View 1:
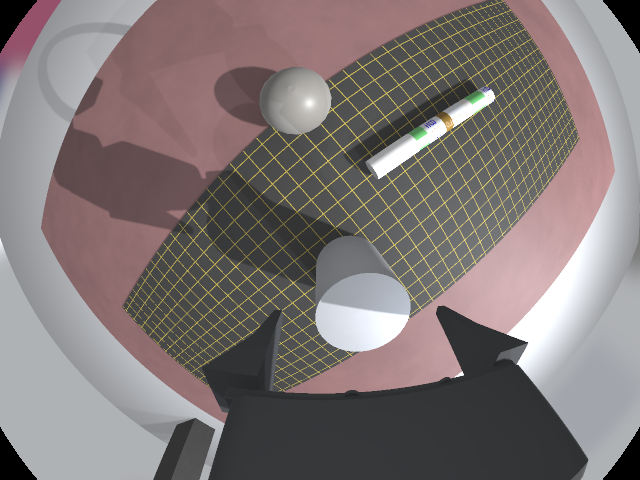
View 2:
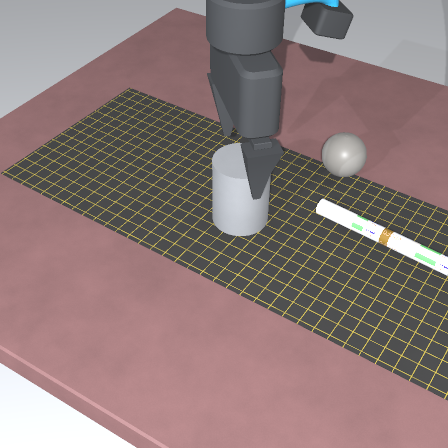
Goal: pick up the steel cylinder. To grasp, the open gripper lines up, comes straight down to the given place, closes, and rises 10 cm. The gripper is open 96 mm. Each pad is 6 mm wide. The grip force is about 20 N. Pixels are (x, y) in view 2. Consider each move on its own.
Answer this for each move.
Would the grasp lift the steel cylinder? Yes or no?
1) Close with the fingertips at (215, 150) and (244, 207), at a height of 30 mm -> No
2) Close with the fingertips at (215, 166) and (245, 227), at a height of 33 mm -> Yes
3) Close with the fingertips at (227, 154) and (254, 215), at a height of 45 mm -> Yes
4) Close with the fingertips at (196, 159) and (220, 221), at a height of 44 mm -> No
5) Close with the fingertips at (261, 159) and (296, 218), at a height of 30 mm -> No
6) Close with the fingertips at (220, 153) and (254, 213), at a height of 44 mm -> Yes
